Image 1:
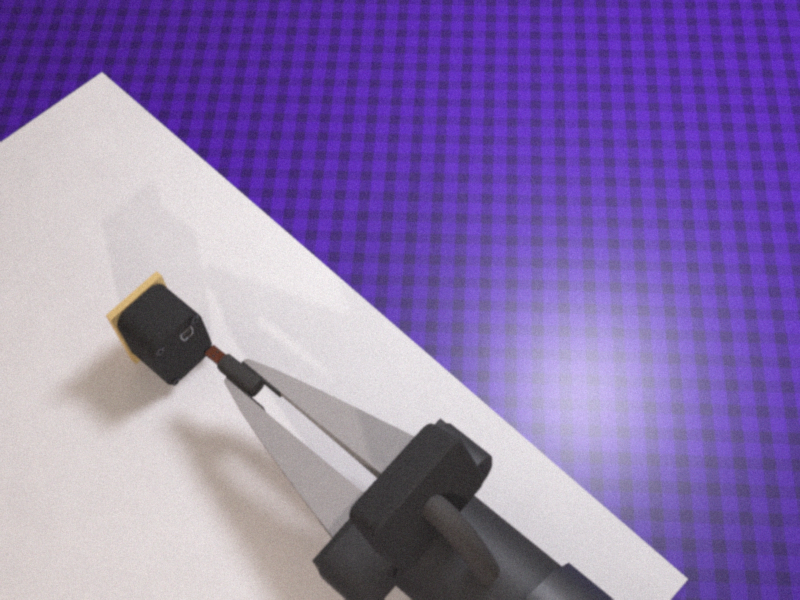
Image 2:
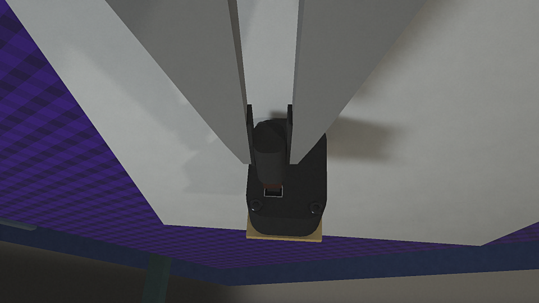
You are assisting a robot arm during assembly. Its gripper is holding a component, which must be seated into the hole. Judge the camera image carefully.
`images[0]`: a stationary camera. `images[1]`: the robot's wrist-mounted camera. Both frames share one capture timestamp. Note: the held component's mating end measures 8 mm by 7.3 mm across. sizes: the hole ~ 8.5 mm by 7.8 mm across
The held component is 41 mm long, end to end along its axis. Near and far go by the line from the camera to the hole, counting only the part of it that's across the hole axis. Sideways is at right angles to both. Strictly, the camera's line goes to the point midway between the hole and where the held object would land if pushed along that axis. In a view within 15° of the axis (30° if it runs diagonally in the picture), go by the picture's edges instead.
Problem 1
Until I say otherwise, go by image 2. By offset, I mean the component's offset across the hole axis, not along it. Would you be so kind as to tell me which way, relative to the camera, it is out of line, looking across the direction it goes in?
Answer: Toward the camera
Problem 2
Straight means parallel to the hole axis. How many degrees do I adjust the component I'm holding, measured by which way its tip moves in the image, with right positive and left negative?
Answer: -2°
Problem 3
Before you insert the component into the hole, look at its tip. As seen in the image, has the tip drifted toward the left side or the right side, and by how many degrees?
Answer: The right side, 2 degrees
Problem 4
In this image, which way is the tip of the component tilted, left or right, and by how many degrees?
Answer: Right, 2 degrees
